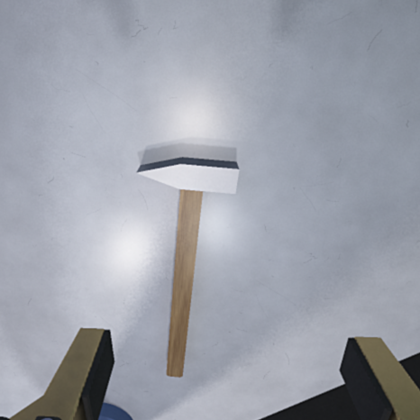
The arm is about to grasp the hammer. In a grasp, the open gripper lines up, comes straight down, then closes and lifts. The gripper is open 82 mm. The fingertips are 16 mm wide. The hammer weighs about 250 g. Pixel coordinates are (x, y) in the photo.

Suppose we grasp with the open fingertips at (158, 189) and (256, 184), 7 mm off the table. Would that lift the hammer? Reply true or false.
true
